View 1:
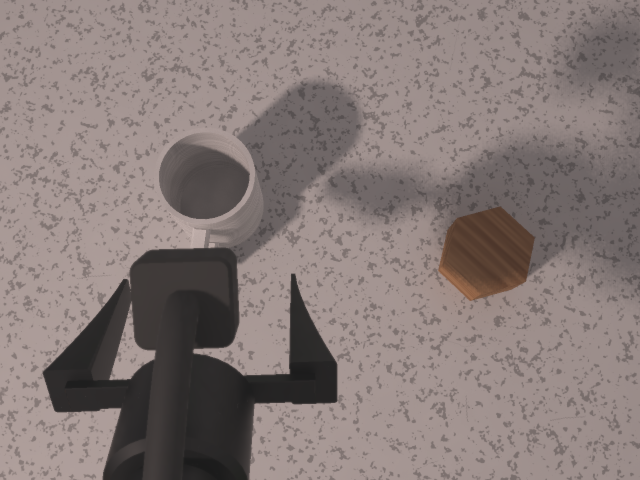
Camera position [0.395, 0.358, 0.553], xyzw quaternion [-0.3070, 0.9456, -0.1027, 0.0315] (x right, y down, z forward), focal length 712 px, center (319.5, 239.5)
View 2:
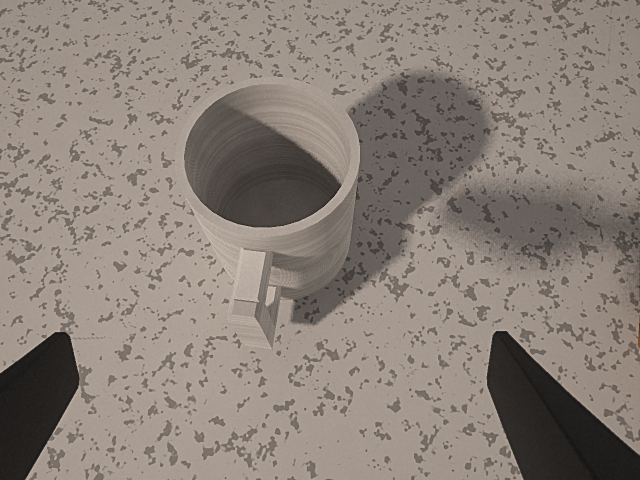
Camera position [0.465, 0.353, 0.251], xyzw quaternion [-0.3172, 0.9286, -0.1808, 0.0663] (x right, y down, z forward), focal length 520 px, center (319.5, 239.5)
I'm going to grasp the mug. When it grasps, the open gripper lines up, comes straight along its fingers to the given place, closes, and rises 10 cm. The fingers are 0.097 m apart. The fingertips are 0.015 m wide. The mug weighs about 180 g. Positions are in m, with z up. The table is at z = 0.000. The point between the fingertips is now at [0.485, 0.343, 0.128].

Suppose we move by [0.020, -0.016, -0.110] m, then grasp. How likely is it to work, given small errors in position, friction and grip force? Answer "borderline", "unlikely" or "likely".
likely
